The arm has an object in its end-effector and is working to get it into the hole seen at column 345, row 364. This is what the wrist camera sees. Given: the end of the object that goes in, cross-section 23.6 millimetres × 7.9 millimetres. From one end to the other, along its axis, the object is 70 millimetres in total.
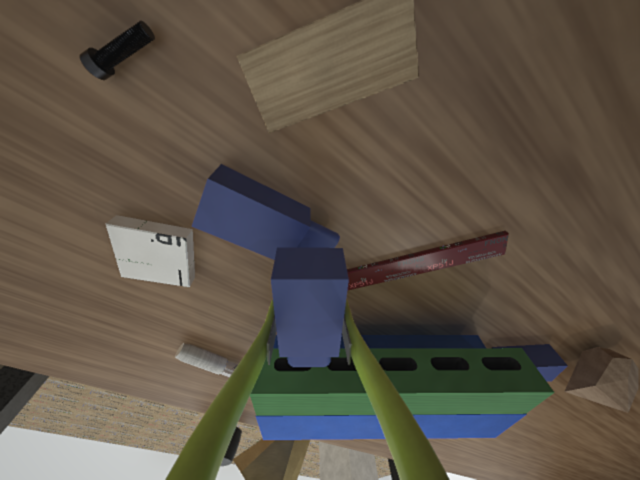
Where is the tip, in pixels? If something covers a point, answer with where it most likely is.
(309, 360)

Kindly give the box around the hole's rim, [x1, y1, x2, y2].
[326, 357, 364, 371]

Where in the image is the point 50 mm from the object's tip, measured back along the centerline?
(309, 298)

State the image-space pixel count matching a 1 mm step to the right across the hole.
1.6

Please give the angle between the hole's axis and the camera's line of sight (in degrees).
28°

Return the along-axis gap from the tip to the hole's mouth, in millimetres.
20.7 mm

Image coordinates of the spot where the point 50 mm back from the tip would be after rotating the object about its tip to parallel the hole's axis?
(309, 300)

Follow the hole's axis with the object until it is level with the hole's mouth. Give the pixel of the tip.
(309, 377)

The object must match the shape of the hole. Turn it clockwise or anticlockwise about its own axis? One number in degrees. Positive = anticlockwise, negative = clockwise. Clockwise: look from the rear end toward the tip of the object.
0

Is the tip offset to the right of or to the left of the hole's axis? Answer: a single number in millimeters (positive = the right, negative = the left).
-21.6

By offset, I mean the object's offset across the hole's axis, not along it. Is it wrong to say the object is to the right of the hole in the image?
Yes

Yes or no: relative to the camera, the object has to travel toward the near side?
No

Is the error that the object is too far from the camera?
No

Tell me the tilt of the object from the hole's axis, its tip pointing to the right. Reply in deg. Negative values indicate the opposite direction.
0

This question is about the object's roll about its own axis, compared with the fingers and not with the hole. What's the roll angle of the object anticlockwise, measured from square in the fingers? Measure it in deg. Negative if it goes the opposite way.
0

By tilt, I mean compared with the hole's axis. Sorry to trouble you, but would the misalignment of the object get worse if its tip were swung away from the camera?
No

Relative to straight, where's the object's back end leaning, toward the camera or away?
It's leaning away from the camera.
